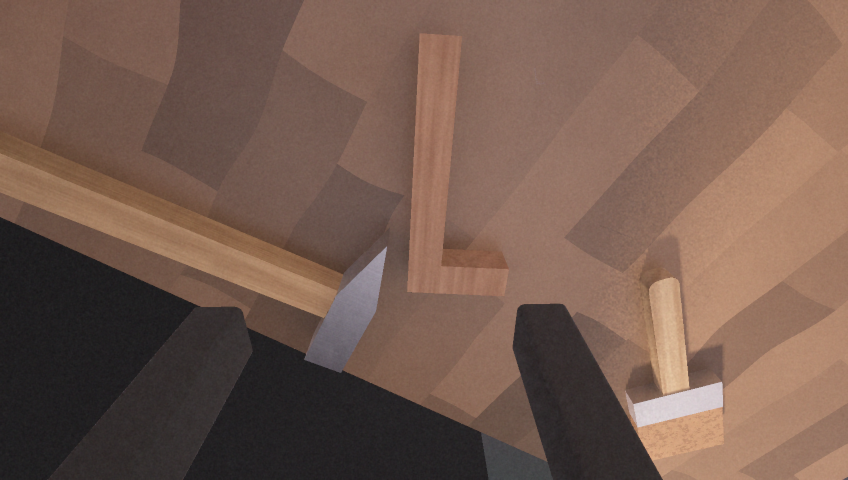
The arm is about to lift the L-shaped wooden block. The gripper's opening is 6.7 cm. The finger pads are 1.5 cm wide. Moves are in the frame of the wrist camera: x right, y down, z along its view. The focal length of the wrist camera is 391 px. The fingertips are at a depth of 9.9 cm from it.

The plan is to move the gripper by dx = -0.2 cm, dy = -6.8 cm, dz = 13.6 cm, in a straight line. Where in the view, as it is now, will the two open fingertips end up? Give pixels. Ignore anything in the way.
[347, 164] and [459, 164]

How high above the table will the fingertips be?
-2.2 cm

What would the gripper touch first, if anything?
The table

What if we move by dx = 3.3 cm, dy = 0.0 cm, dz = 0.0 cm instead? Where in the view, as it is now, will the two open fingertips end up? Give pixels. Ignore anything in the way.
[379, 328] and [643, 326]
